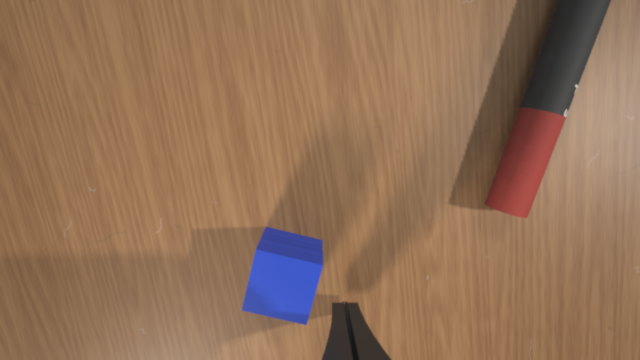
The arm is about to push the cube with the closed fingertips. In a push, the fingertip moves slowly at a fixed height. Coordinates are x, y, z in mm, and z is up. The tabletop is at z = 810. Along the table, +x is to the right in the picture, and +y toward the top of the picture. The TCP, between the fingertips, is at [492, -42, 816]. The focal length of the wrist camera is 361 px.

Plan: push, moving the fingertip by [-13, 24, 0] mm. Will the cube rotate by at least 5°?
Yes

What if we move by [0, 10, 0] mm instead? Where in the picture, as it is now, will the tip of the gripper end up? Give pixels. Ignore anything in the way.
[345, 290]

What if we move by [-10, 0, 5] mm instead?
[321, 316]
